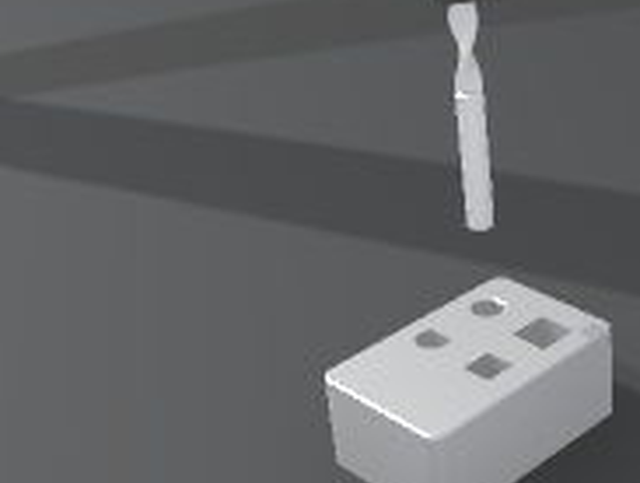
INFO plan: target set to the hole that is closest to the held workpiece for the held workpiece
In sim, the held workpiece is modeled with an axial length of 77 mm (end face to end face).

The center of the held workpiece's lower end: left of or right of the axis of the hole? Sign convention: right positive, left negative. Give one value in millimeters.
0
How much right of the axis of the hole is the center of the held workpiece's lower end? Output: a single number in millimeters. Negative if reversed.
0
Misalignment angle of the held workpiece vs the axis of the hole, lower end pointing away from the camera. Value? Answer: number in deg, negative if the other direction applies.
-0.1
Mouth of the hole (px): (487, 307)
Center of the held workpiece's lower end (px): (480, 226)
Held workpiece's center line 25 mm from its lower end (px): (472, 129)
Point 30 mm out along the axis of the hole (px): (479, 198)
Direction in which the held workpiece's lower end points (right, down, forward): [0.05, 0.88, 0.47]
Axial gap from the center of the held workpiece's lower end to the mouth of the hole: 23 mm
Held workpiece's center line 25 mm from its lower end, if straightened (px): (473, 129)
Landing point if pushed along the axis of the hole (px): (487, 307)
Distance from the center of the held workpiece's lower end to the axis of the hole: 0 mm
